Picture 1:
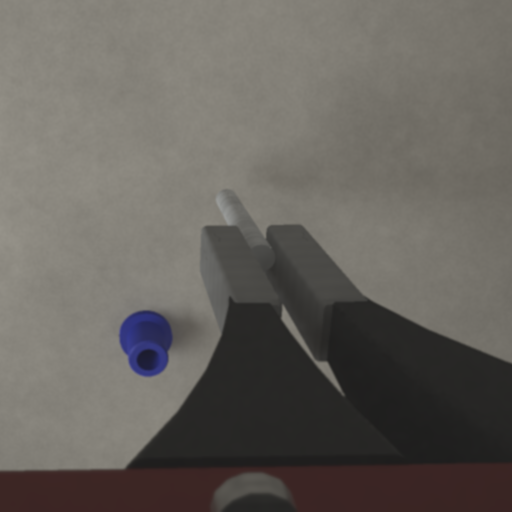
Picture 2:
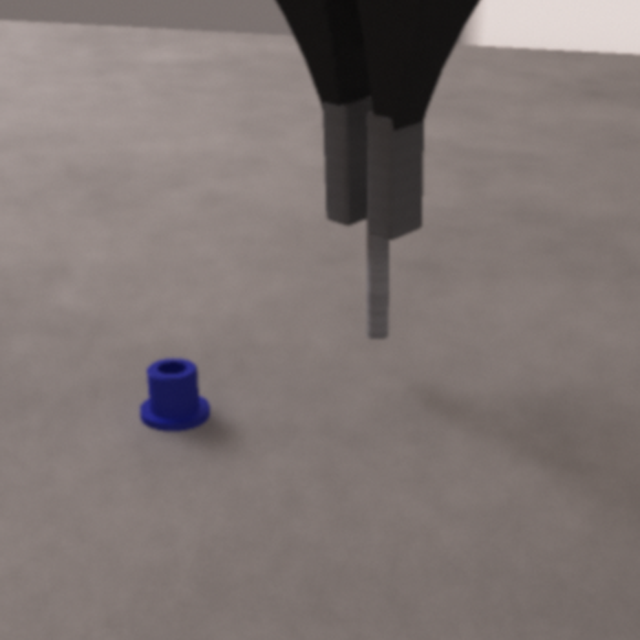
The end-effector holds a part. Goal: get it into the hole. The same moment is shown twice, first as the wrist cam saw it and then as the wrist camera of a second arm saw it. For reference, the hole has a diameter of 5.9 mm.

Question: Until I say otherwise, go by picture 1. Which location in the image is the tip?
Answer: [226, 198]
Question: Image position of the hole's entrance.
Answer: [148, 359]
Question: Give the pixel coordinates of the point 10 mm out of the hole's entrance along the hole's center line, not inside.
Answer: [152, 388]
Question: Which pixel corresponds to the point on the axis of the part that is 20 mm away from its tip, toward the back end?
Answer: [246, 232]
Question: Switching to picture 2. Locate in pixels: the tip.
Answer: [377, 335]
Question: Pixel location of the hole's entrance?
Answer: [172, 367]
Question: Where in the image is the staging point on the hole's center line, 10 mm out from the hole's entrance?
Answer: [168, 320]
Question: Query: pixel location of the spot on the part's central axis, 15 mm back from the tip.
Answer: [377, 267]
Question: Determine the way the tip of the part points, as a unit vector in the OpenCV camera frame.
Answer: [-0.01, 0.89, 0.46]
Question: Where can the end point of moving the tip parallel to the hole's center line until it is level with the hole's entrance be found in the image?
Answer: [377, 336]
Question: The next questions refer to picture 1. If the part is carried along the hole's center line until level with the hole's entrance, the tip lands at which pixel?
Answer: [226, 198]
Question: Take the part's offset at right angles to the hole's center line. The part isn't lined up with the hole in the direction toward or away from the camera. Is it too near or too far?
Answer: Too near
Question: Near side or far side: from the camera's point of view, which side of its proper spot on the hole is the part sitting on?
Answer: Near side
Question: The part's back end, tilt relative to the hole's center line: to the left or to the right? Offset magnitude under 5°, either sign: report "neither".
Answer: neither
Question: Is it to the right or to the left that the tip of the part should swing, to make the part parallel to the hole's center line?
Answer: Left
